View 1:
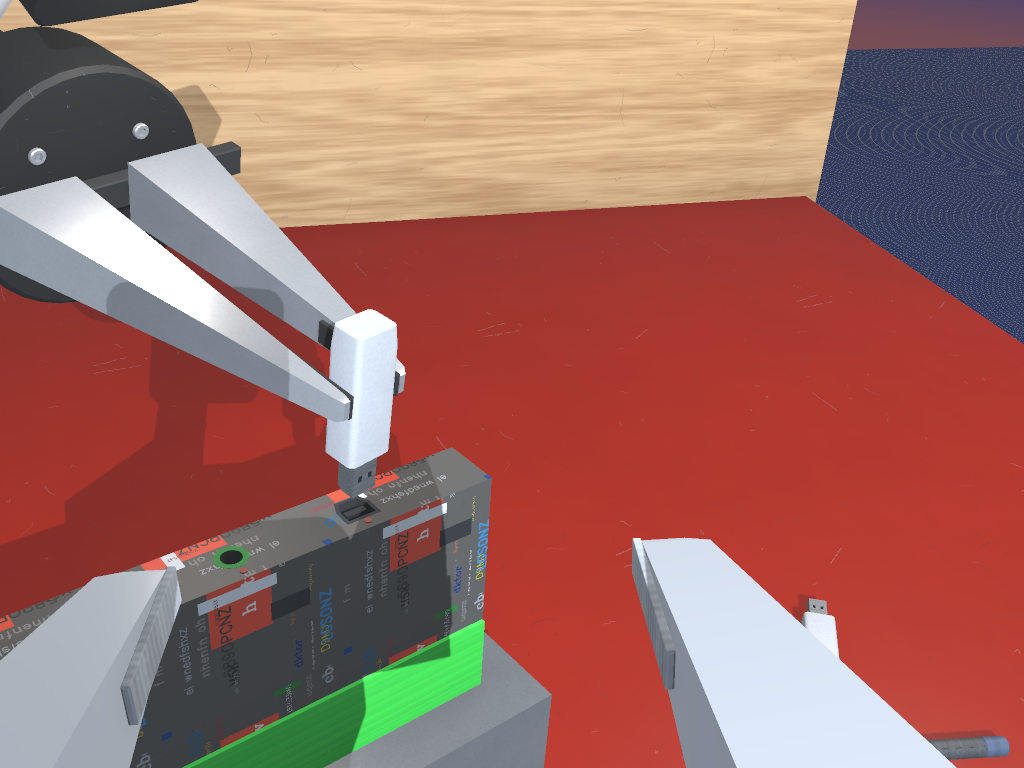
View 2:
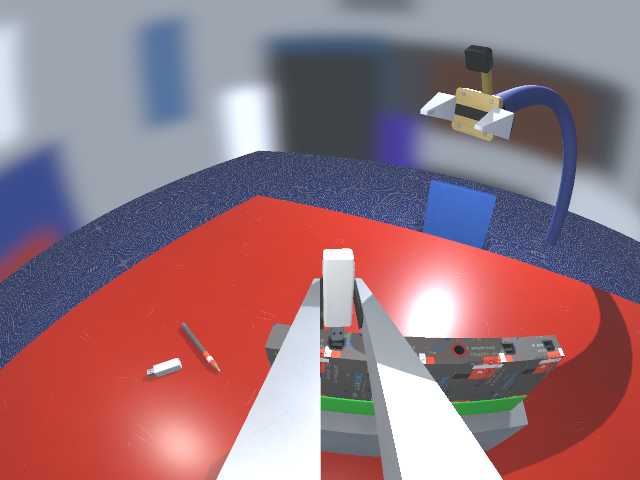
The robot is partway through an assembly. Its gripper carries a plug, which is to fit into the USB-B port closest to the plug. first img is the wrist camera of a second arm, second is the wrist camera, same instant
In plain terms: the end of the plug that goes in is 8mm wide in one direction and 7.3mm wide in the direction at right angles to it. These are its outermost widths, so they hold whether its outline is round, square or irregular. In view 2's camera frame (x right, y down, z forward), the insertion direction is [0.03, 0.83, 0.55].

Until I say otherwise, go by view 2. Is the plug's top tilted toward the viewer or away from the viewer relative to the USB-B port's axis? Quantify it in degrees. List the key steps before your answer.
Tip at (336, 335)
50 mm back along its center line: (338, 256)
If it were straight, that would be at (338, 262)
The difference has a component of 6.2 px away from the viewer
At about 1.32 px/mm, that's 6.2 / 1.32 = 4.7 mm
Its top leans asin(4.7 / 50) = 5° that way, so its tip points toward the viewer
=> away, 5°

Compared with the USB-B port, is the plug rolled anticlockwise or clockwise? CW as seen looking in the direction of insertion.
anticlockwise

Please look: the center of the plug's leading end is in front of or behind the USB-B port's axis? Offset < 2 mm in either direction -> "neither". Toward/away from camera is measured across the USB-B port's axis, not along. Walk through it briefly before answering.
View 2: tip at (336, 335), USB-B port at (336, 343)
View 1: tip at (354, 486), USB-B port at (355, 508)
Let g be the gap along the axis, d the offset away from view 2's camera, and s the offset to the right in view 2
s ≈ 0.0 mm
In view 2 it looks 4.2 mm out along the axis: 0.6 g + 0.8 d = 4.2
In view 1 it looks 6.0 mm out along the axis: 0.8 g - 0.47 d - 0.36 s = 6.0
Solving: g = 7.3 mm, d = -0.3 mm
=> neither

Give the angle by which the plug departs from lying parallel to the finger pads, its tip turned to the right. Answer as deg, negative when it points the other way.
1

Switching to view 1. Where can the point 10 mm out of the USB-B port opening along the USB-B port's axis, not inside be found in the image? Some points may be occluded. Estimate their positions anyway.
(354, 478)

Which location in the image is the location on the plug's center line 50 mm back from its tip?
(365, 329)

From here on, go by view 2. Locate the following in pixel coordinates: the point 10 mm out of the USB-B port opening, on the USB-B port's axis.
(337, 332)

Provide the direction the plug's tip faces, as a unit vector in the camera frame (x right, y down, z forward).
[0.02, 0.88, 0.47]

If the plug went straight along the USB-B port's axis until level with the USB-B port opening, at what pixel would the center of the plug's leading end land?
(336, 343)

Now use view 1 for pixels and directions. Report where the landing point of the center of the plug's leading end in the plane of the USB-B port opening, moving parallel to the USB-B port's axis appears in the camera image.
(354, 508)
